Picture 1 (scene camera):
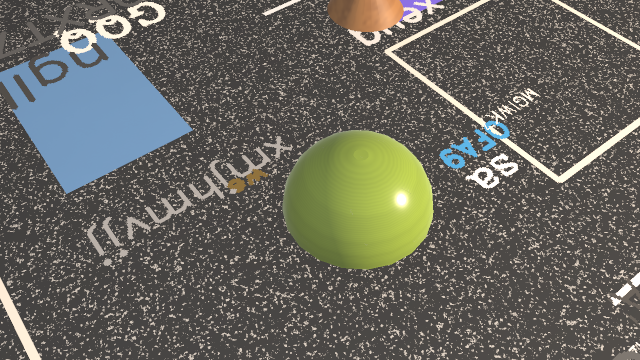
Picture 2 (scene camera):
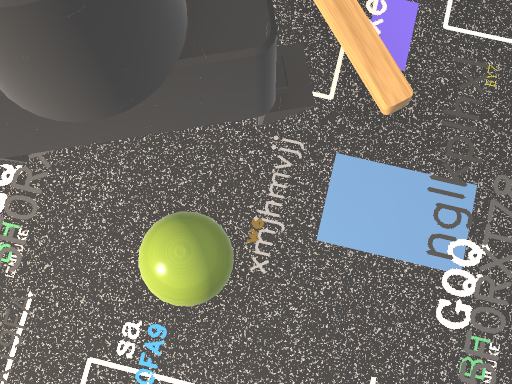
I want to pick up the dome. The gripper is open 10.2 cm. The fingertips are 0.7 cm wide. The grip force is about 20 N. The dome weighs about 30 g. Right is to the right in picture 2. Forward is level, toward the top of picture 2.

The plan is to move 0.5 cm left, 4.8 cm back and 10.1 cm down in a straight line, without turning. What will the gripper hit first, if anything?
Nothing
